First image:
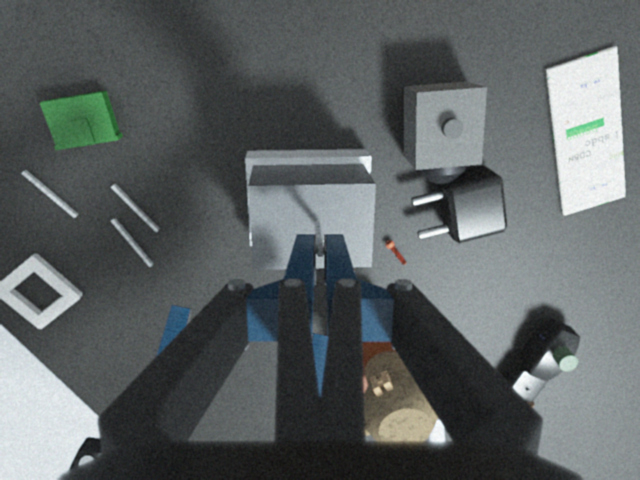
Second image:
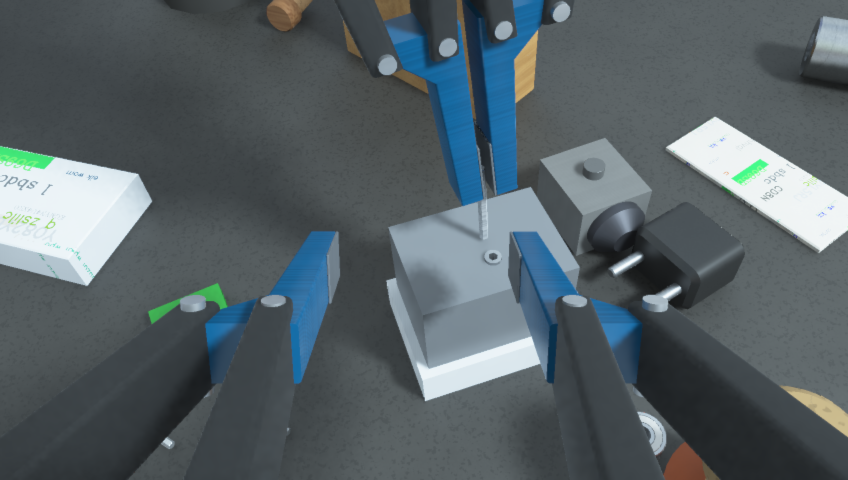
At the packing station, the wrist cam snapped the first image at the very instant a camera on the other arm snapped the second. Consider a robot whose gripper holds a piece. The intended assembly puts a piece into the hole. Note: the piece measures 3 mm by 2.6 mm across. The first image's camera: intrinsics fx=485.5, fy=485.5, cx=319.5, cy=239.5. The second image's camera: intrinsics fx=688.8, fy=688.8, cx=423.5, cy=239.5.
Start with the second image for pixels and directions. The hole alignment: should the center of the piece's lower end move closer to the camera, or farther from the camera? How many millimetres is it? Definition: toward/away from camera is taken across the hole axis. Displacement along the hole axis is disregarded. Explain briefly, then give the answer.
The second image: tip at [483, 236], hole at [493, 256]
The first image: tip at [317, 223], hole at [317, 242]
Let g be the gap along the axis, d the offset away from the second image's camera, and s the offset to the right in the second image
s ≈ -3.1 mm
In the second image it looks 6.4 mm out along the axis: 0.63 g + 0.78 d + 0.01 s = 6.4
In the first image it looks -7.8 mm out along the axis: 0.41 g - 0.79 d + 0.46 s = -7.8
Solving: g = 0.1 mm, d = 8.1 mm
Final answer: Closer, 8.1 mm
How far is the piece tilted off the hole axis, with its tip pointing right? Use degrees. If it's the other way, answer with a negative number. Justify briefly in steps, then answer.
Tip at [483, 236]
10 mm back along its center line: [482, 216]
If it were straight, that would be at [484, 216]
The difference has a component of 1.2 px left
At about 3.14 px/mm, that's 1.2 / 3.14 = 0.4 mm
Its back end leans asin(0.4 / 10) = 2° that way, so its tip points right
Final answer: 2
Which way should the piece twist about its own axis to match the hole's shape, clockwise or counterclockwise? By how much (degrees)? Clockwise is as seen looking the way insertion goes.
Hard to tell from this view: somewhere between 29° clockwise and 4° counterclockwise. A closer look or another angle would help.
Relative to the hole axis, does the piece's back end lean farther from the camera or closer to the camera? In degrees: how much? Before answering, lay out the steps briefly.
If it were straight, the piece would be seen about 40° from end-on
It's seen about 41° from end-on
Its back end leans 41 - 40 = 1° farther from the camera, so its tip points closer to the camera
Final answer: Farther, 1°
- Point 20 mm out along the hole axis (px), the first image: [320, 263]
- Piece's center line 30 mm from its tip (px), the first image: [320, 252]
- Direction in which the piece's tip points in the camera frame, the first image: [-0.04, -0.38, 0.92]
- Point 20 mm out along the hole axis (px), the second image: [494, 214]
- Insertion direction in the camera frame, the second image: [0.06, 0.65, 0.76]
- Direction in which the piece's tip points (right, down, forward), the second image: [0.10, 0.65, 0.75]
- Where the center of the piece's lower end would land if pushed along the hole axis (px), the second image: [483, 237]
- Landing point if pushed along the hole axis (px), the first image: [317, 223]
